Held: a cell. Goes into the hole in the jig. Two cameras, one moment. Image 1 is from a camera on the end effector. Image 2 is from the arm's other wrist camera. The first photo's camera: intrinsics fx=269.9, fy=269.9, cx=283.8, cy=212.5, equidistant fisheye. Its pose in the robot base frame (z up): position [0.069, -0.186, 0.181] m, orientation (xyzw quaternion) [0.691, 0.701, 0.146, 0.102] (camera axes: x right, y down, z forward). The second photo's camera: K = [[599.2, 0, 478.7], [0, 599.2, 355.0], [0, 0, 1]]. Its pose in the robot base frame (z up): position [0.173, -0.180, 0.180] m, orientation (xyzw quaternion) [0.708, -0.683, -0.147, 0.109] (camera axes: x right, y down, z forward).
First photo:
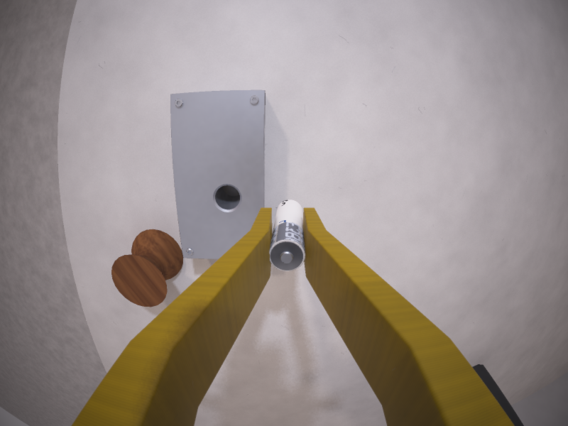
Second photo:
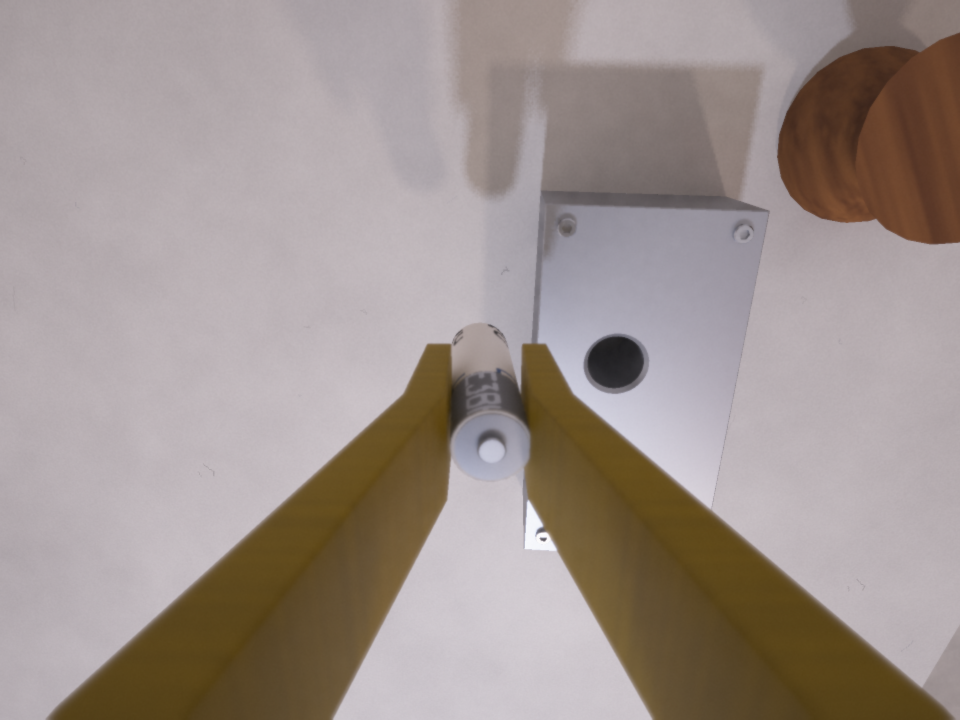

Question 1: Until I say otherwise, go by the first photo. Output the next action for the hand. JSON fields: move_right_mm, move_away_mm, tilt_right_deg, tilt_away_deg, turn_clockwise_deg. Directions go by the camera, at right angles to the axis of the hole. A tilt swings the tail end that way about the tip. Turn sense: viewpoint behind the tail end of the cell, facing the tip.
{"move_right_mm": -36.1, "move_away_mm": -1.4, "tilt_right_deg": 6, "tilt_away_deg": -1, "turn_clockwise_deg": 0}
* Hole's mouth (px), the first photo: (227, 198)
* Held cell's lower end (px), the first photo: (289, 211)
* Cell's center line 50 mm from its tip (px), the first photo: (286, 256)
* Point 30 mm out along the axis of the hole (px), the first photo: (218, 216)
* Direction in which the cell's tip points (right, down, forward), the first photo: [0.04, -0.35, 0.94]
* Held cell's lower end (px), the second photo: (479, 349)
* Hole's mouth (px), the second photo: (616, 364)
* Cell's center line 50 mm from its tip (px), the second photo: (491, 447)
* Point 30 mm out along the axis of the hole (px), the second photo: (637, 415)
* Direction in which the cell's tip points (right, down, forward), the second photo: [-0.04, -0.35, 0.94]
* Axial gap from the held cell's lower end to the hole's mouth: 7.7 mm
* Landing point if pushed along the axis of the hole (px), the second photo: (481, 339)
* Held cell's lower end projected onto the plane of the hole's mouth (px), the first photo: (288, 207)

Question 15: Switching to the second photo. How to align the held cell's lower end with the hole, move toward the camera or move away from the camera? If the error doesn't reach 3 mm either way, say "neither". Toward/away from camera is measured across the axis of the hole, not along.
Away

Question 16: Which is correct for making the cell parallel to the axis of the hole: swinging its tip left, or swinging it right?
Right
